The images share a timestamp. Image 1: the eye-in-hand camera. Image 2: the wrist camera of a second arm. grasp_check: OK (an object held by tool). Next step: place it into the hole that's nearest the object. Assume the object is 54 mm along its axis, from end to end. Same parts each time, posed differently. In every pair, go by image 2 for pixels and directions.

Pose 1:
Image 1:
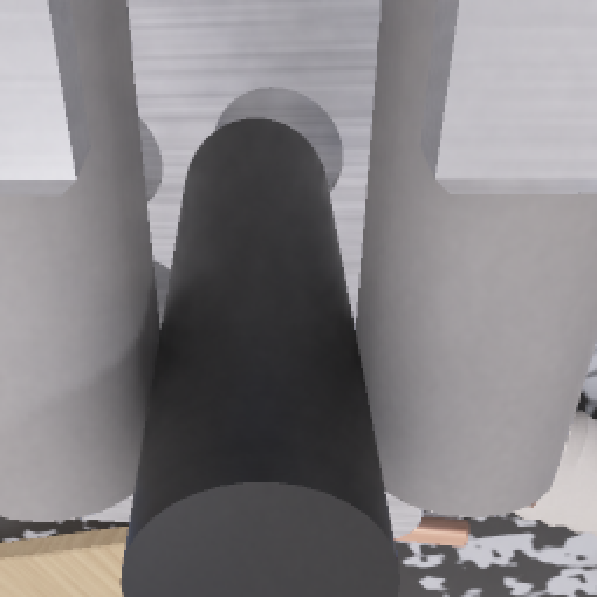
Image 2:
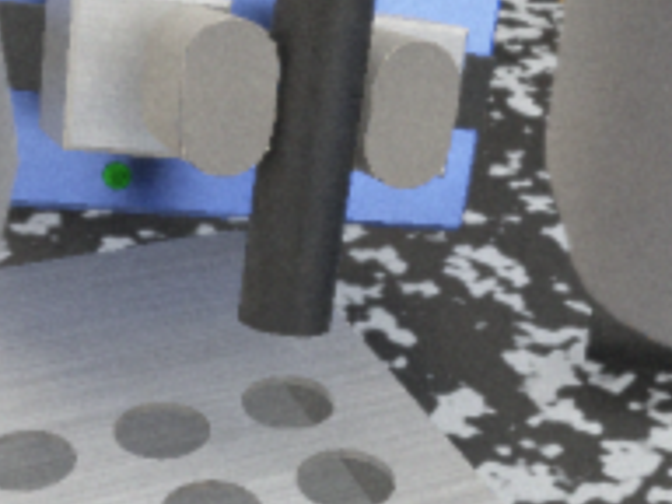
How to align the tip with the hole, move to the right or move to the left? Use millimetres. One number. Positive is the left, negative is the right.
-1.2
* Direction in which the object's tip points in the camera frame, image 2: [-0.13, 0.93, 0.34]

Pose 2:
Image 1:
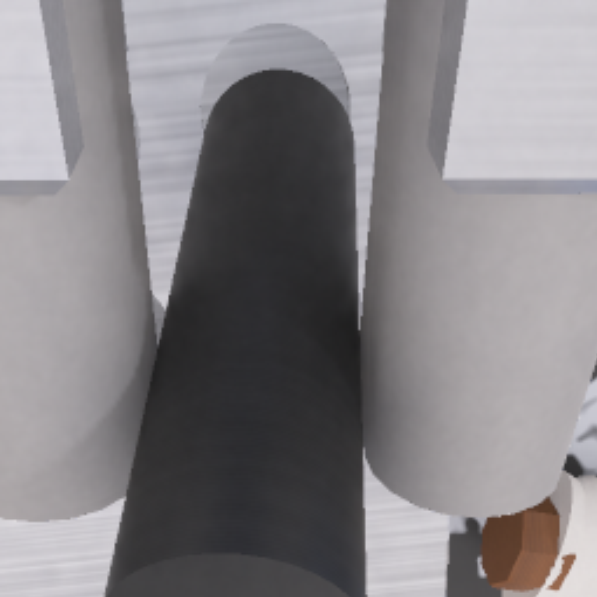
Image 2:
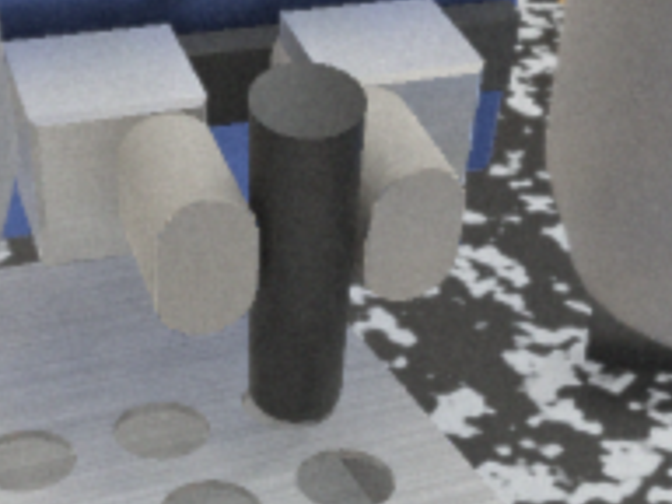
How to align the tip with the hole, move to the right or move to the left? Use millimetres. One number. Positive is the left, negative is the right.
0.9
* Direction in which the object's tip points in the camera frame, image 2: [-0.04, 0.60, 0.80]

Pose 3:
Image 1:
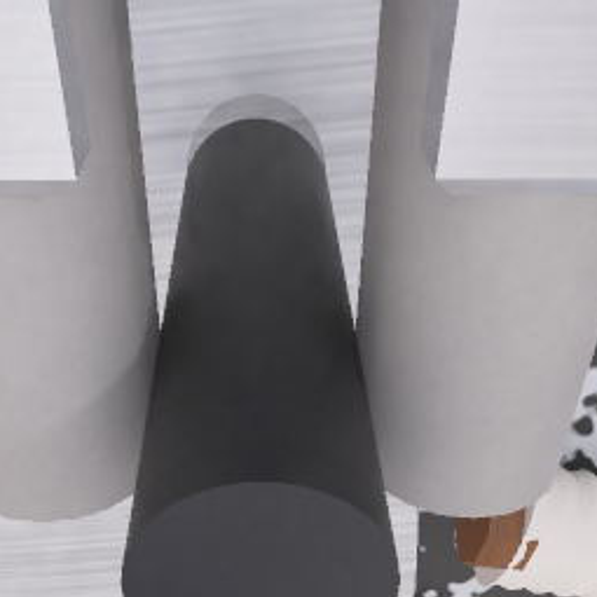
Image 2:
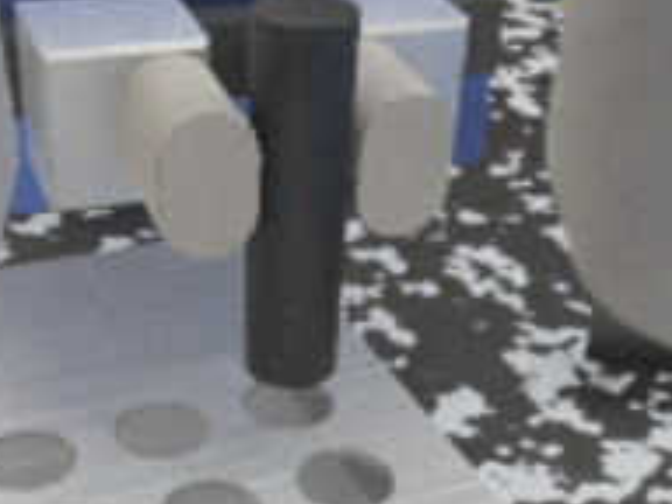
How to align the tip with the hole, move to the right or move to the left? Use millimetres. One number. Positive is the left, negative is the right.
0.0
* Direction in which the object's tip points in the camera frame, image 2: [-0.05, 0.80, 0.60]

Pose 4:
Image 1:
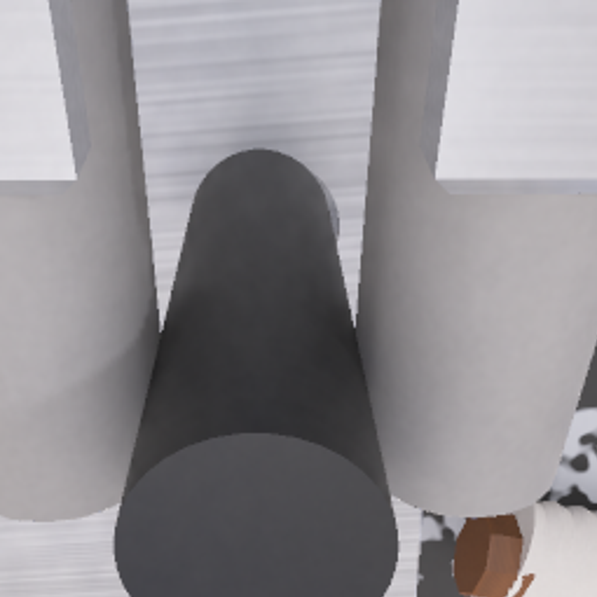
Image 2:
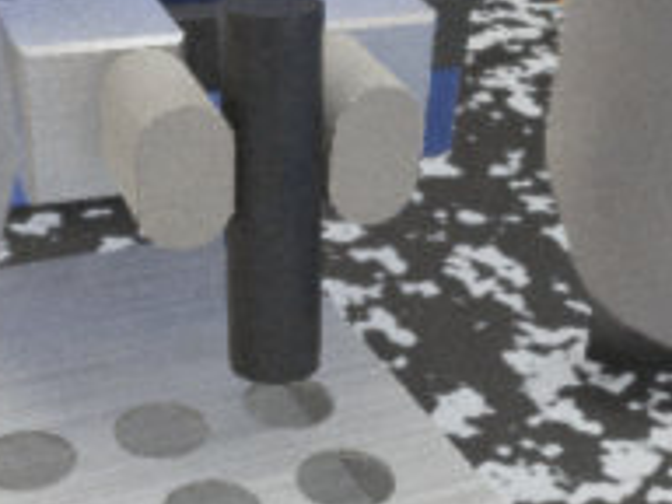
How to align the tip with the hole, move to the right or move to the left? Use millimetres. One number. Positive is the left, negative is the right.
-2.4
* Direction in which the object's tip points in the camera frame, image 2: [-0.01, 0.85, 0.53]

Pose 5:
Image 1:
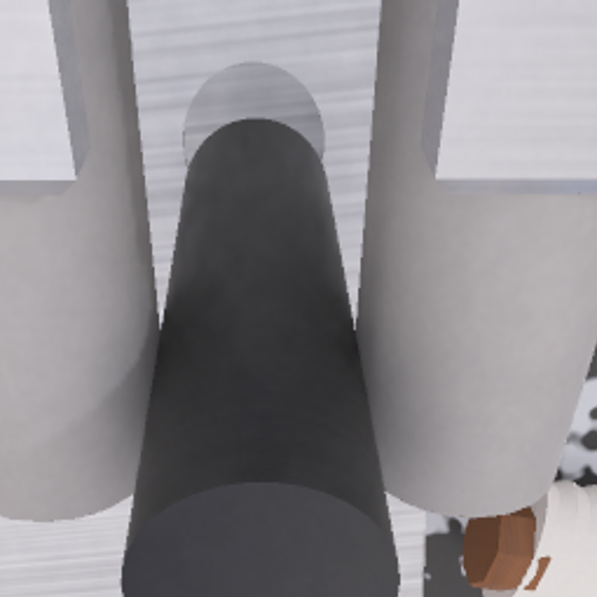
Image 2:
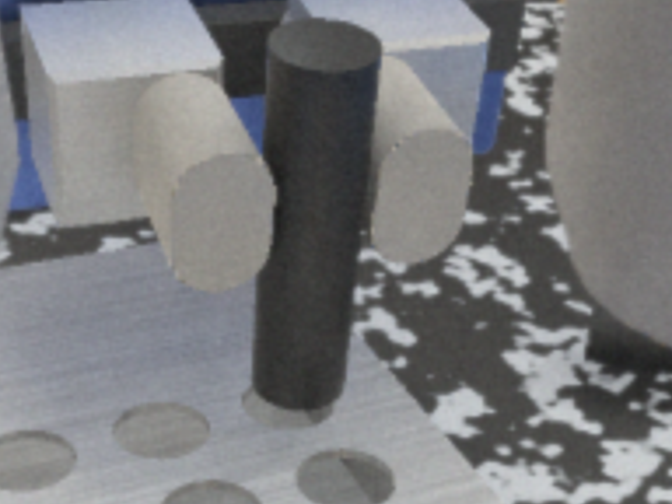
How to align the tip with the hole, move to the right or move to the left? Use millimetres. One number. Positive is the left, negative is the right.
1.3
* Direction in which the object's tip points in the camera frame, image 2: [-0.07, 0.74, 0.67]

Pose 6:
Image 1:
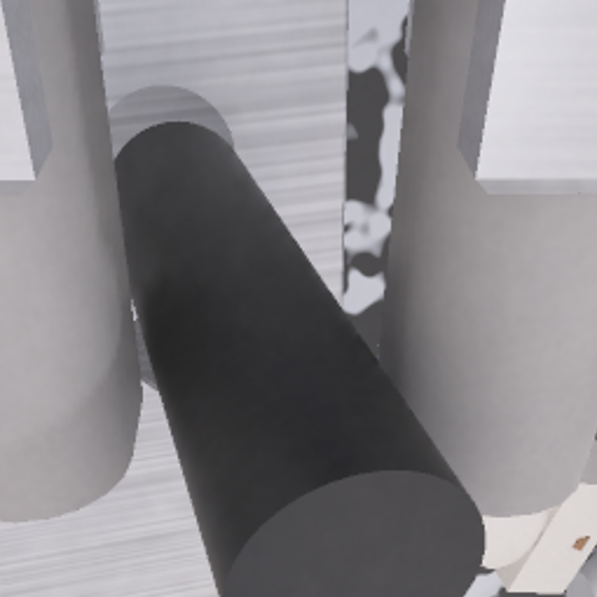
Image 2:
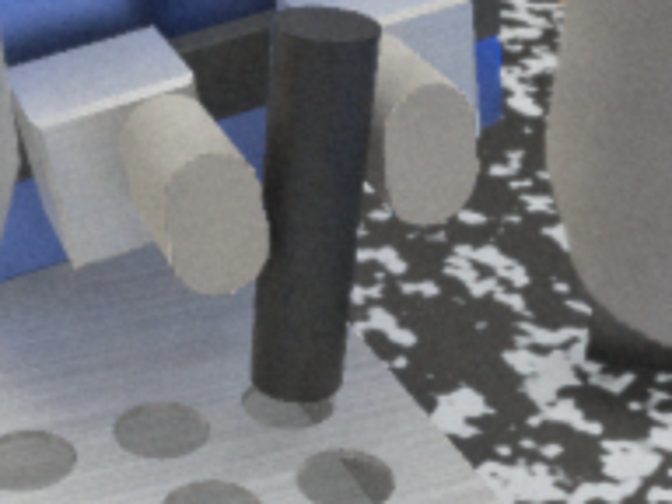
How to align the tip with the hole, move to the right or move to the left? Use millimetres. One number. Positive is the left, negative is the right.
1.0
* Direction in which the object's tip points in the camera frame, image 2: [-0.08, 0.82, 0.57]
